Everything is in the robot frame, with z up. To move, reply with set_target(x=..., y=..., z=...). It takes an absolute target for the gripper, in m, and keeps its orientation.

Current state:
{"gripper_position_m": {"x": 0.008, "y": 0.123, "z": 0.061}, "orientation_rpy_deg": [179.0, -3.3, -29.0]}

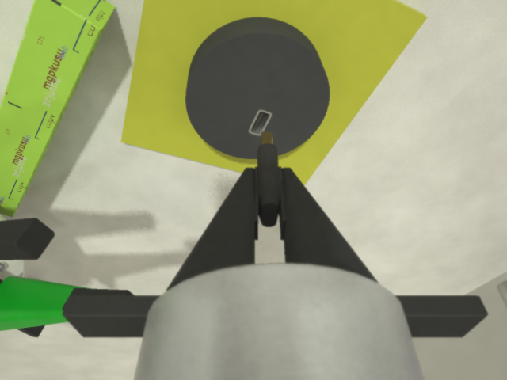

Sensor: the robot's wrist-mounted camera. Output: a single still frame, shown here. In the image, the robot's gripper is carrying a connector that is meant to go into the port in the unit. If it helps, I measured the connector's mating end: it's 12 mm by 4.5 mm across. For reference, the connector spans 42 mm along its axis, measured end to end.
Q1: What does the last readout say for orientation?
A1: [179.0, -3.3, -29.0]
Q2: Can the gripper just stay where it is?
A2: set_target(x=0.008, y=0.123, z=0.061)
